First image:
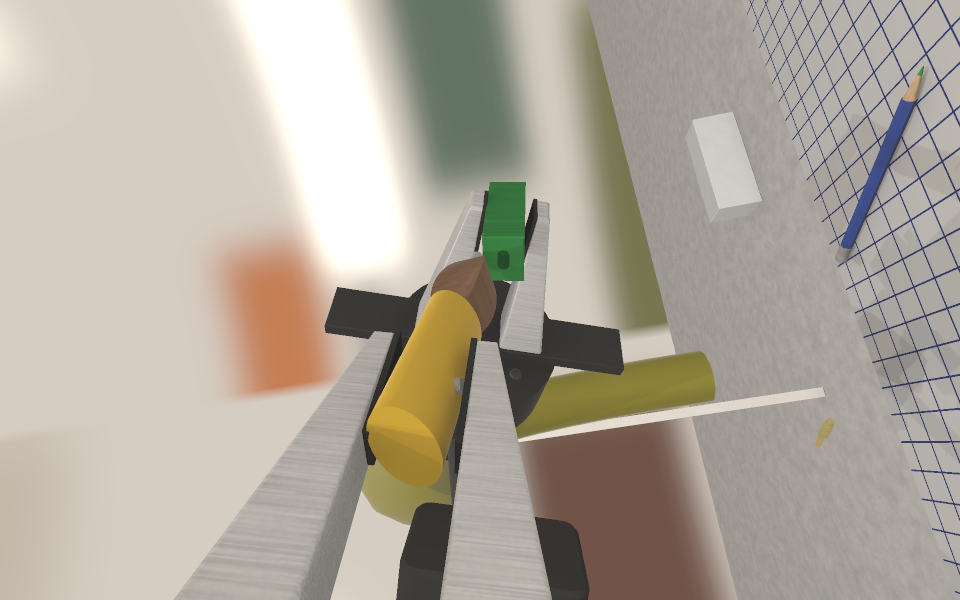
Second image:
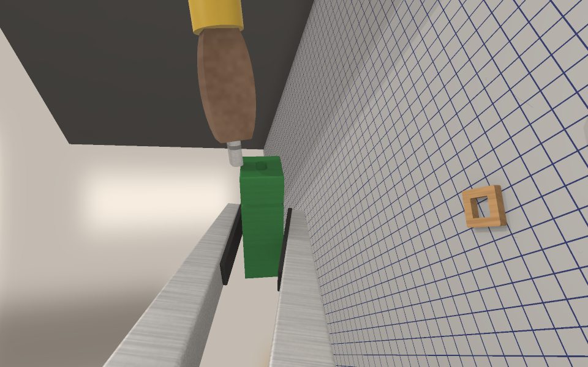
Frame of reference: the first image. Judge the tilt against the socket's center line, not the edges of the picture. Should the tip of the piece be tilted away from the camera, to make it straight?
No
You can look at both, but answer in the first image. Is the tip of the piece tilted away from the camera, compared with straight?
Yes
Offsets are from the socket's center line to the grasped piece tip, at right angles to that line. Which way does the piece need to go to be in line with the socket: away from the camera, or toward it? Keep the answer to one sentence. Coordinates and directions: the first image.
It needs to go toward the camera.
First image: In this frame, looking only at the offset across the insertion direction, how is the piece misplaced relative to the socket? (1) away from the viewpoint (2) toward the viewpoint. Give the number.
1
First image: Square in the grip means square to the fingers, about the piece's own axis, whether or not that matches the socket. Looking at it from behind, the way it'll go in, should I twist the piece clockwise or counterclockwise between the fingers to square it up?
clockwise
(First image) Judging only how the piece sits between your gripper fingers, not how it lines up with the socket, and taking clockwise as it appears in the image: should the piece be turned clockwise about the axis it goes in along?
Yes
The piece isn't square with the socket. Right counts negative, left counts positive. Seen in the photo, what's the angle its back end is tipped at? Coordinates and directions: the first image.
6°
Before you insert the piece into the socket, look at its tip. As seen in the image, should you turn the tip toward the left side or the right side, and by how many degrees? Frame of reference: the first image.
The left side, 6 degrees
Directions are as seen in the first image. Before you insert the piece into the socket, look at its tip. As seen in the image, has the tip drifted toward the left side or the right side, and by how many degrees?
The right side, 6 degrees
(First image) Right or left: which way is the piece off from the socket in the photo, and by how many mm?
Left, 7.2 mm
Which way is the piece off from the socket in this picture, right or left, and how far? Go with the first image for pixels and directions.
Left, 7.2 mm
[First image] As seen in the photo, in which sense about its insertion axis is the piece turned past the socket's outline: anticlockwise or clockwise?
anticlockwise
